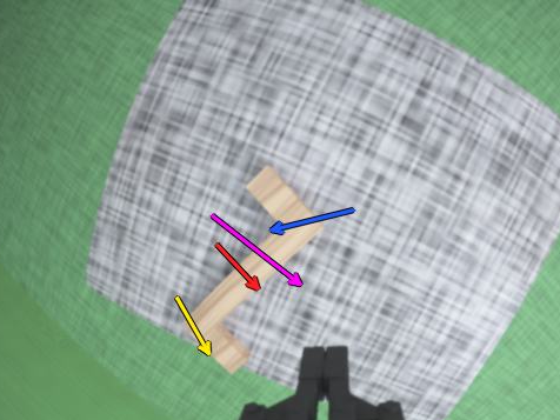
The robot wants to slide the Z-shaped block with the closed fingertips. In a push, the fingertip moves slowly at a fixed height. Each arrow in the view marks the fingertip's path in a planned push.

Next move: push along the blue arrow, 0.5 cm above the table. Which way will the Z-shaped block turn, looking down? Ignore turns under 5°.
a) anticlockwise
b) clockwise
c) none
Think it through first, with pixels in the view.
The push goes from (352, 210) to (272, 230).
In the view, it goes mostly left.
The center of mass is at (246, 277).
The push's line passes above the center of mass.
Pushing left, above the center of mass, turns it counterclockwise.
Answer: a
